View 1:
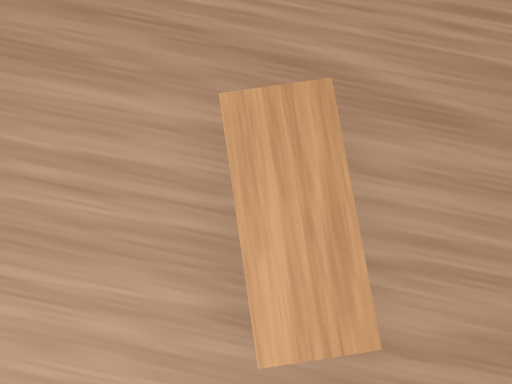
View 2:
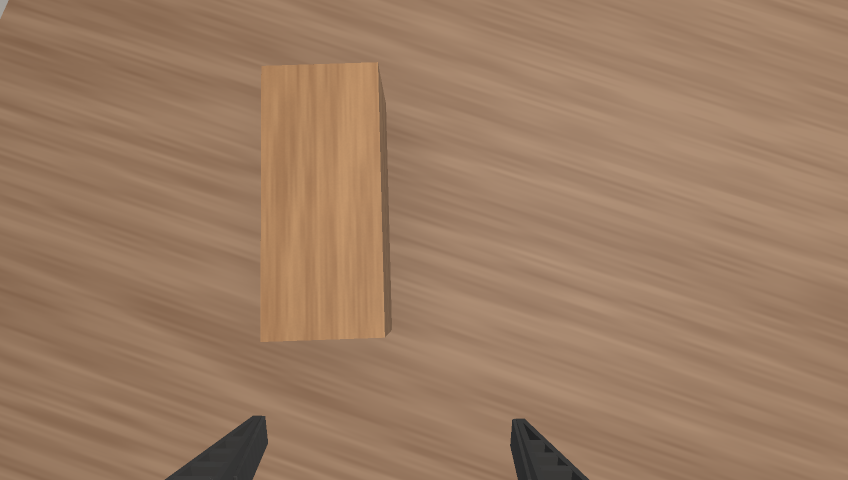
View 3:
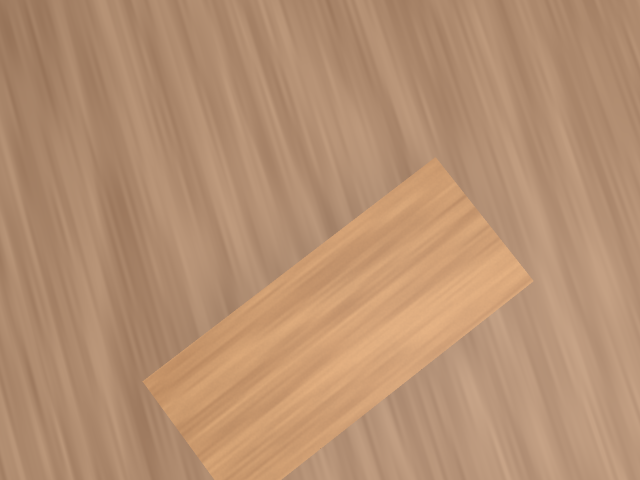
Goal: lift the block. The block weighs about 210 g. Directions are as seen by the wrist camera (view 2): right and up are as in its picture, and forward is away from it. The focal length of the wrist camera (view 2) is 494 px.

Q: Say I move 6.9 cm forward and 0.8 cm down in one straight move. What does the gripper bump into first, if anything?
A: Nothing

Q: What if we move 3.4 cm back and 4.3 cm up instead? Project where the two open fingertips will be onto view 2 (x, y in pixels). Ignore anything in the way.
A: [222, 306] and [535, 310]

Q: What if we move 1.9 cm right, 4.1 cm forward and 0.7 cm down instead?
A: [348, 407] and [541, 409]

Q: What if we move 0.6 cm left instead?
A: [248, 429] and [492, 432]
